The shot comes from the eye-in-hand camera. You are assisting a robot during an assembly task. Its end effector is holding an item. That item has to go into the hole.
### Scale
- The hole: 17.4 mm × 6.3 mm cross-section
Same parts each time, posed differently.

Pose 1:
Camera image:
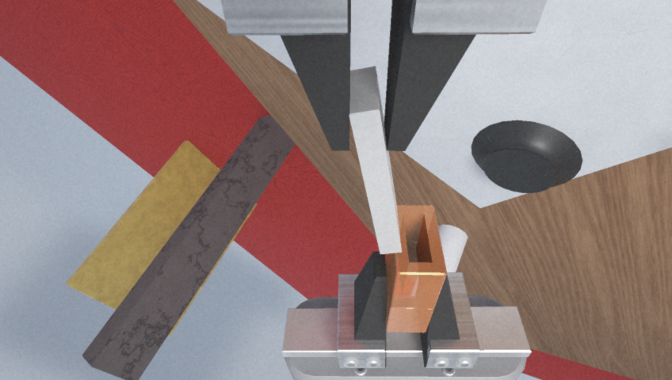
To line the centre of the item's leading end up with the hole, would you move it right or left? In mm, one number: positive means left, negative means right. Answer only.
-8.1

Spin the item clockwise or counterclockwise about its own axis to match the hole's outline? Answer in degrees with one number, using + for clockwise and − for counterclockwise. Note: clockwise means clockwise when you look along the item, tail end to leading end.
0.0

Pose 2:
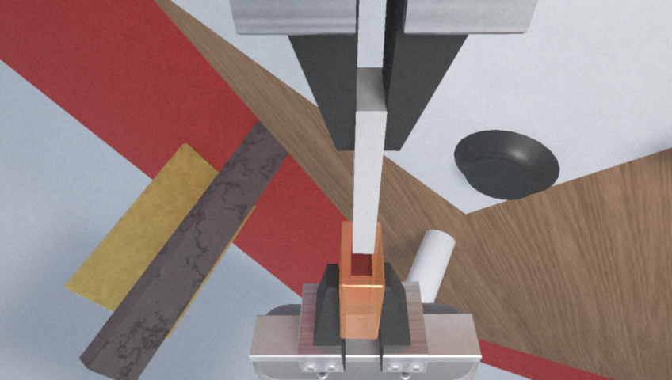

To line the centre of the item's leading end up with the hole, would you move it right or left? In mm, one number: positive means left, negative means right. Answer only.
0.0

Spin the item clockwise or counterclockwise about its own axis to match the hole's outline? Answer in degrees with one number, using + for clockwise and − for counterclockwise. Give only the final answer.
0.0

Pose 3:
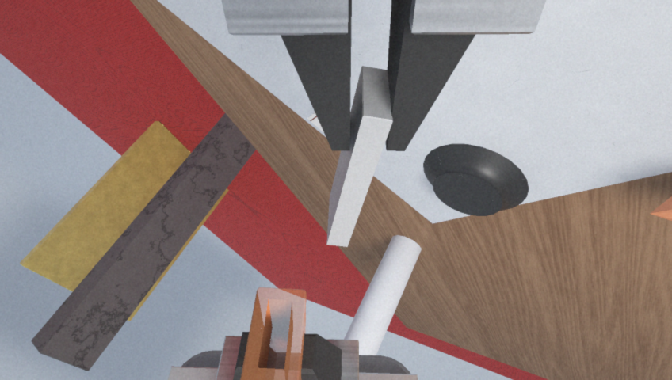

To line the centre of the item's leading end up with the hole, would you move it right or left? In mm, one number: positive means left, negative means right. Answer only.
15.9

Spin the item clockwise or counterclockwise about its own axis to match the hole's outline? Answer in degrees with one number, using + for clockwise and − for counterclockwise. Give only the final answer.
0.0

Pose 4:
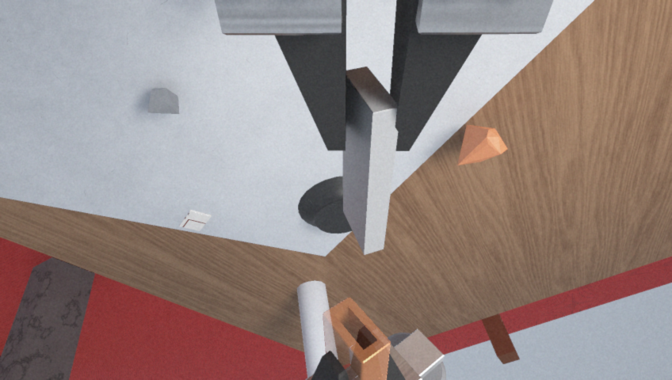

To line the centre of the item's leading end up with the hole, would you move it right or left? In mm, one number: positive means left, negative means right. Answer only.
1.6

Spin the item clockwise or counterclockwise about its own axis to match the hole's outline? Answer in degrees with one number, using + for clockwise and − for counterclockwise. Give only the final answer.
-16.5

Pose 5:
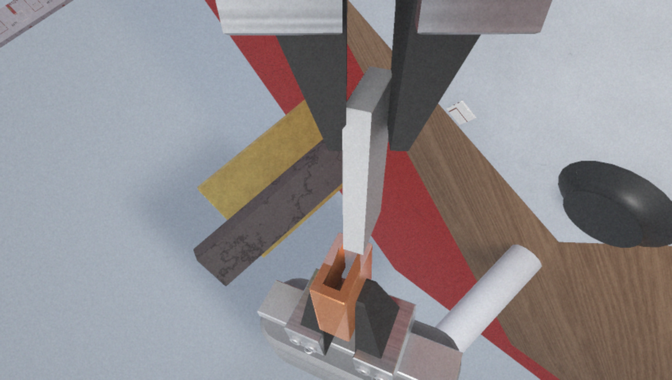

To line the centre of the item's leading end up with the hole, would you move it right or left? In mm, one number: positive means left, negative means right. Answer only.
7.1

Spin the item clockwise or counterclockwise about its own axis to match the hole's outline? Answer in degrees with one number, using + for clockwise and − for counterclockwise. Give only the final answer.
3.7
